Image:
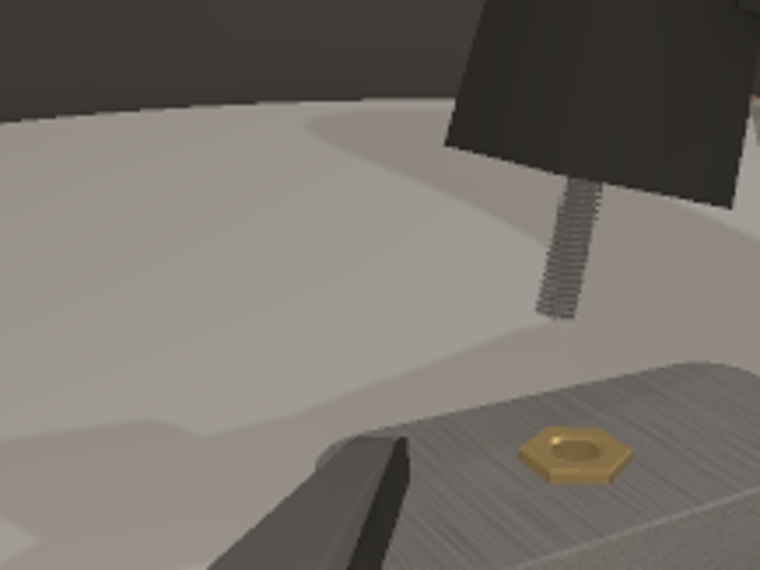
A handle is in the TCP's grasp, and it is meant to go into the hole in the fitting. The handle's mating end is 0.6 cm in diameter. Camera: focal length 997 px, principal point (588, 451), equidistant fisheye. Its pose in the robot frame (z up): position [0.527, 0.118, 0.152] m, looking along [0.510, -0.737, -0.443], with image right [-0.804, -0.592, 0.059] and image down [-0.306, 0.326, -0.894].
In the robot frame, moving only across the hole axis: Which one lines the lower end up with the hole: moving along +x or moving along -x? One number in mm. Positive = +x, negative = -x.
-2
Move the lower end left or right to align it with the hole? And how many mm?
right, 4 mm
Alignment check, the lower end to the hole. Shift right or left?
right
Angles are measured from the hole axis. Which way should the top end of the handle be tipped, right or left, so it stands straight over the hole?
It should be tipped left.
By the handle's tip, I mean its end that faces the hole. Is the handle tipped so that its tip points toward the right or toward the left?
Its tip points toward the left.
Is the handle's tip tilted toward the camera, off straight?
Yes.
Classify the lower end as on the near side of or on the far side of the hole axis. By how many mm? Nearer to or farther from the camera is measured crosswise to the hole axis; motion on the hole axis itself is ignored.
near side, 2 mm
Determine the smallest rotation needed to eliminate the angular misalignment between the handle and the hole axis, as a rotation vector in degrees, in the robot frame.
[-12, 2, 0]
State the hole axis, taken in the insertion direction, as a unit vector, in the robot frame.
[0.00, 0.00, -1.00]
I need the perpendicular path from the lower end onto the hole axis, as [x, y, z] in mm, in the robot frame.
[-2.4, -3.8, 0.0]
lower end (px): (554, 316)
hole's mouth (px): (576, 447)
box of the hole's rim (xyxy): [551, 436, 601, 459]
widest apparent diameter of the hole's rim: 51 px
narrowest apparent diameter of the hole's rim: 22 px
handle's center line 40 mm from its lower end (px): (618, 32)
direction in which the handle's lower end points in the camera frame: [-0.22, 0.93, 0.30]
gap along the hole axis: 21 mm
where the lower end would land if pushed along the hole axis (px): (548, 451)
